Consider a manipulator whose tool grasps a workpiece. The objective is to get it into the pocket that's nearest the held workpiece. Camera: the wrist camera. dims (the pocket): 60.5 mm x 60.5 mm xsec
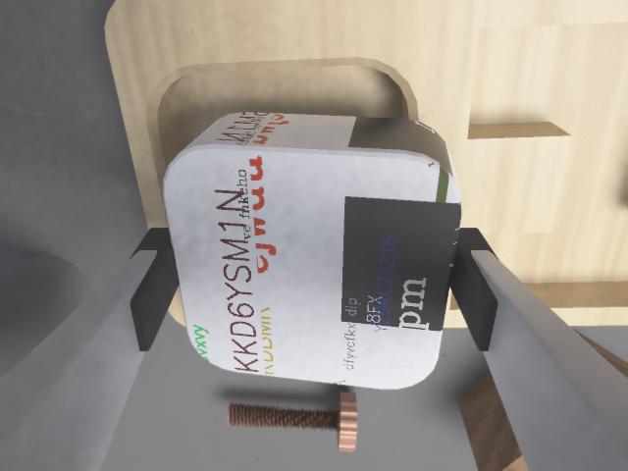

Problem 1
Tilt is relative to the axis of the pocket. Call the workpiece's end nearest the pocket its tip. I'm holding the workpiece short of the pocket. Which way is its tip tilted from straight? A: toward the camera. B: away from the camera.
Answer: A
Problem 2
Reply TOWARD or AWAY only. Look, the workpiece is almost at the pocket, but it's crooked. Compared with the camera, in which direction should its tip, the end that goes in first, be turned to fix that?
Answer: AWAY
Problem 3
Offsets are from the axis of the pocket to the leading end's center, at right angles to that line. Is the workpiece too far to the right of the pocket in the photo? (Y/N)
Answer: Y
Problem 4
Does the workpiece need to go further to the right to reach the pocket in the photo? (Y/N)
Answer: N
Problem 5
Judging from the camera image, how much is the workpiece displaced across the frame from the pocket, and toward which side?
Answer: 10 mm toward the right
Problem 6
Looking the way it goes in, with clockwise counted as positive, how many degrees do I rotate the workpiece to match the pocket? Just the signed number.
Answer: -2.6
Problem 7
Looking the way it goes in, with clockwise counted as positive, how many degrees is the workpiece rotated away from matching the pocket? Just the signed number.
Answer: +2.6
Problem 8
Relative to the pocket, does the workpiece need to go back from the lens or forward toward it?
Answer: Forward toward the lens, 7 mm.
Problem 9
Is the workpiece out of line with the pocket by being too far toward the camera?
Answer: No
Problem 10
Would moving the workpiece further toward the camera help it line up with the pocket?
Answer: Yes
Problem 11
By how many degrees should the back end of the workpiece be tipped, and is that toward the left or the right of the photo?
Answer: 6.9°, toward the right.
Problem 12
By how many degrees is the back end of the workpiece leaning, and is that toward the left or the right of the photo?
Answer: 6.9°, toward the left.
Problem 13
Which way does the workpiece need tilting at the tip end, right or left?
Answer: Left
